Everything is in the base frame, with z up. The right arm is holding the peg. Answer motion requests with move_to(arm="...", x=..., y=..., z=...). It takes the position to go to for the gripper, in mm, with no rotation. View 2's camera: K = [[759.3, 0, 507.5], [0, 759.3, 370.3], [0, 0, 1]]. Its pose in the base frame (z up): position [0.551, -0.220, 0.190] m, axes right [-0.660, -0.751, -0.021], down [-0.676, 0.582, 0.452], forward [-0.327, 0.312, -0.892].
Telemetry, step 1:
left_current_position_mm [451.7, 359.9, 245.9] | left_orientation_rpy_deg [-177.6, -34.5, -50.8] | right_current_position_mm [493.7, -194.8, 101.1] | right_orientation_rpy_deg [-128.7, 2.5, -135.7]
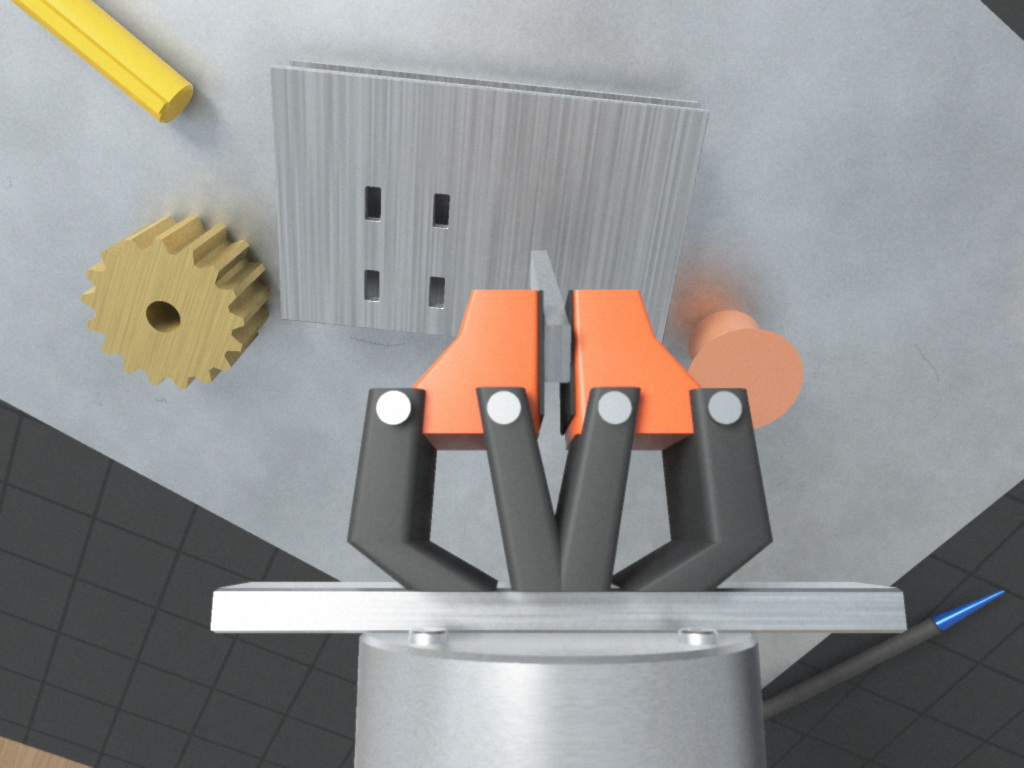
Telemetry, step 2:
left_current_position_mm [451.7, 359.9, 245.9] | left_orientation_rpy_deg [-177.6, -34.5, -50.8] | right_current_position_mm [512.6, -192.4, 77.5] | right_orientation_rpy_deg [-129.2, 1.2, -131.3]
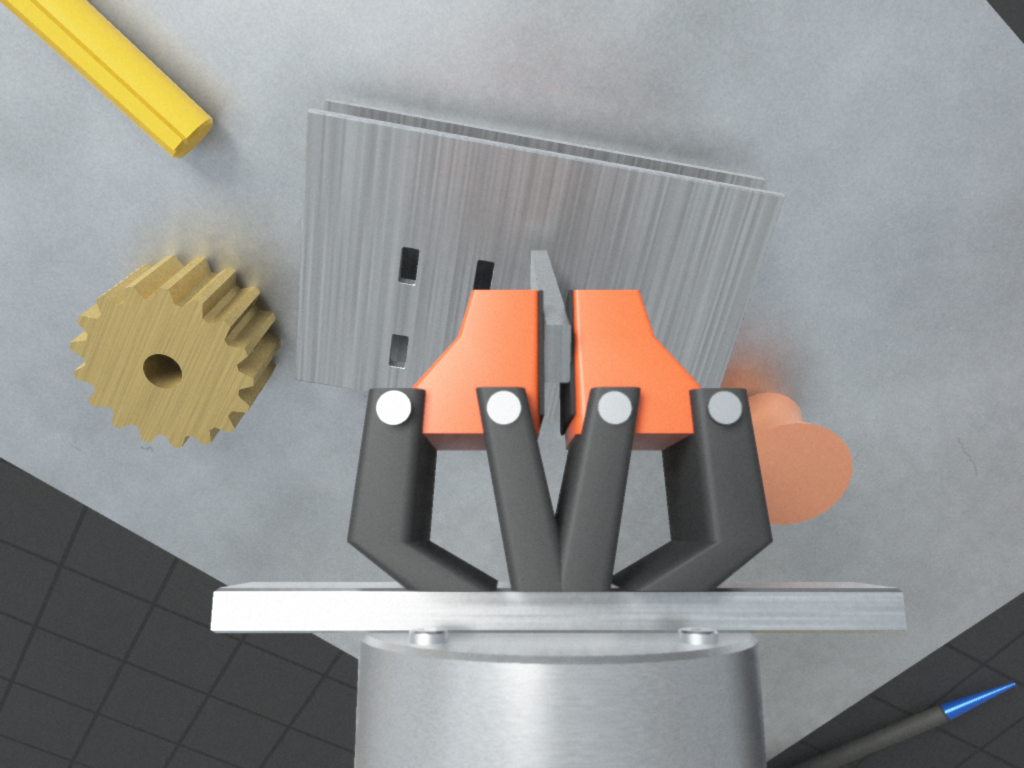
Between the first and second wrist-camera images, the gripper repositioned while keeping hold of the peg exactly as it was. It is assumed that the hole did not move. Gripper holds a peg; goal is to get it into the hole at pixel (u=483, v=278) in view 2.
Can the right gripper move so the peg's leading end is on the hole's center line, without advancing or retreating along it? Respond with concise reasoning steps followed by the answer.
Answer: Now at [512.6, -192.4, 77.5]
Move by [4.9, 13.0, 0.0]
x: 512.6 + 4.9 = 517.5
y: -192.4 + 13.0 = -179.4
z: 77.5 + 0.0 = 77.5
Answer: move_to(arm="right", x=517.5, y=-179.4, z=77.5)
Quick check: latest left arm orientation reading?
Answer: [-177.6, -34.5, -50.8]
